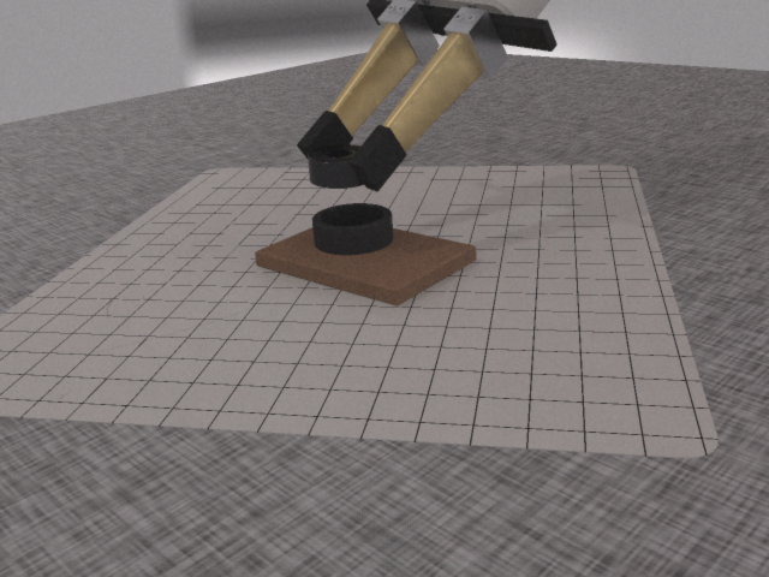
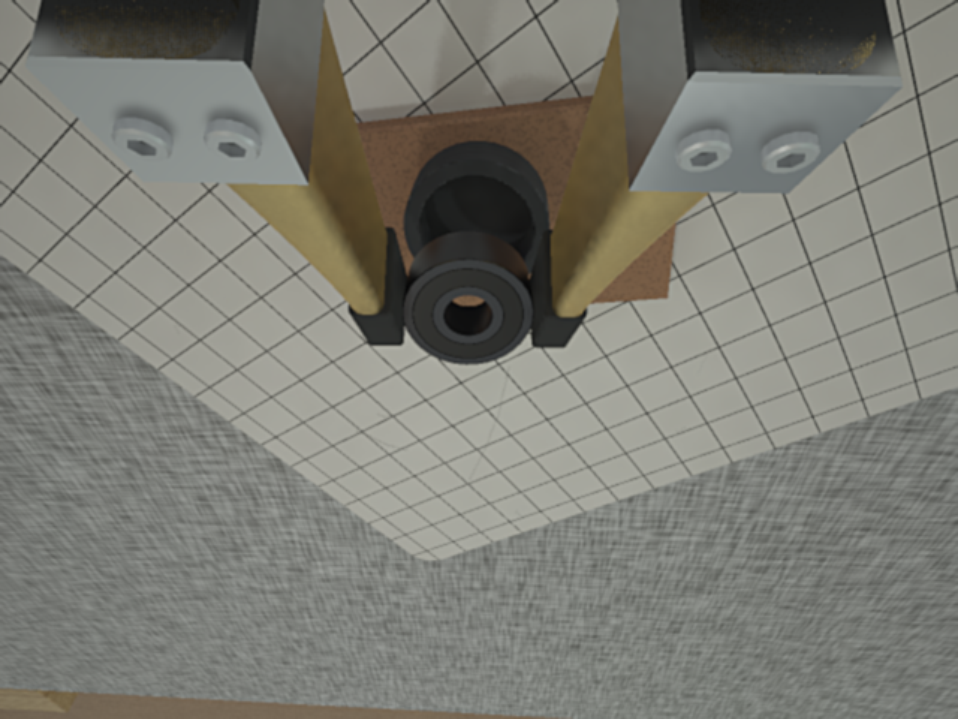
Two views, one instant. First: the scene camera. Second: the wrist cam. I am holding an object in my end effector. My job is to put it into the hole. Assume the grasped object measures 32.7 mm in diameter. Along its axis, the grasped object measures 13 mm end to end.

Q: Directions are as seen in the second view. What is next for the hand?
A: Swing the object's back end 3.7° to the left, pivoting on its leading end. Shift the object 5 mm nearer to the camera. Then push it straight in.
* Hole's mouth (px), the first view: [351, 215]
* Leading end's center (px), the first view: [340, 178]
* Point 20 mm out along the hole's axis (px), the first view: [348, 179]
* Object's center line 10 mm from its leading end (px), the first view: [340, 159]
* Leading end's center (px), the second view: [468, 286]
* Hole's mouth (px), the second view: [476, 232]
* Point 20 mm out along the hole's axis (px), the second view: [471, 268]
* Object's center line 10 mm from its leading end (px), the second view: [468, 308]
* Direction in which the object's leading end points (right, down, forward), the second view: [-0.01, -0.65, 0.76]
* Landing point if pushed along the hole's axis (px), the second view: [473, 246]
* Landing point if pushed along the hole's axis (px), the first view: [344, 217]
